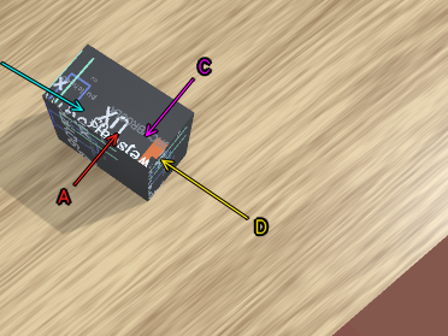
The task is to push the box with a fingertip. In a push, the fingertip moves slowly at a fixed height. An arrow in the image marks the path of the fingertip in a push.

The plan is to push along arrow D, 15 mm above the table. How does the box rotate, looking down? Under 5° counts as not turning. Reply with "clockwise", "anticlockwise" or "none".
none
